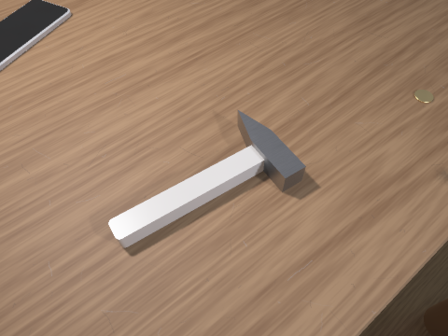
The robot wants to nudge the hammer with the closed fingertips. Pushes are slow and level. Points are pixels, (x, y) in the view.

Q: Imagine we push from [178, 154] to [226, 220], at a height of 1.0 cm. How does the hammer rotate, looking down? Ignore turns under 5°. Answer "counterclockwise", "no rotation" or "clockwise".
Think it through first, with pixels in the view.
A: In the view, it goes mostly down.
The center of mass is at [262, 156].
The push's line passes left of the center of mass.
Pushing down, left of the center of mass, turns it counterclockwise.
Answer: counterclockwise
